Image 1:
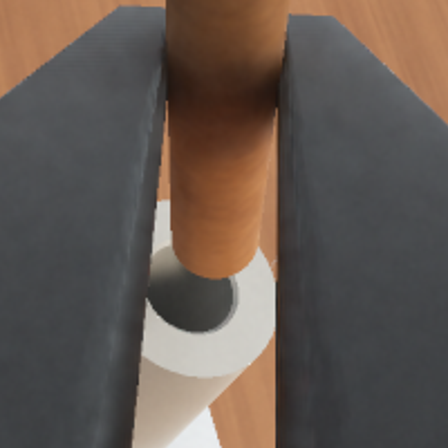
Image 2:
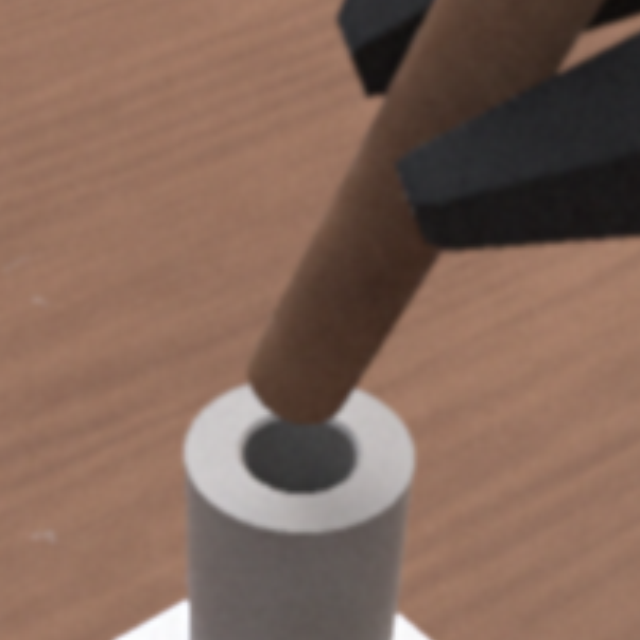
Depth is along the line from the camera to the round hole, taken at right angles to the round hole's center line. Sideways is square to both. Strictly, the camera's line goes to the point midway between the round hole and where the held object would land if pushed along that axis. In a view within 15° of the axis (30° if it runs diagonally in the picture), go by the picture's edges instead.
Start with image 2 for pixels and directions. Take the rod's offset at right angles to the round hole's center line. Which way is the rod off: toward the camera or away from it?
Toward the camera, 1.2 mm.

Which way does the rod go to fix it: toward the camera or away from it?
Away from the camera, 1.2 mm.

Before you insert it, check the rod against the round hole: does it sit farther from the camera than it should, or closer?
Closer

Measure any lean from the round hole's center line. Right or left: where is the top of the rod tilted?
right

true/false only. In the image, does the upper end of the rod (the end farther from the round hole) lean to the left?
false

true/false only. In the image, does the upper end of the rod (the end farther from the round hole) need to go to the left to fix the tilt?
true

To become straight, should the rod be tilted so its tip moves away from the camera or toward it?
It should be tilted so its tip moves toward the camera.

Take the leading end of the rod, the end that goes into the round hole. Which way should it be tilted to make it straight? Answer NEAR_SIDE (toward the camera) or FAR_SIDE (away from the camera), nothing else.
NEAR_SIDE
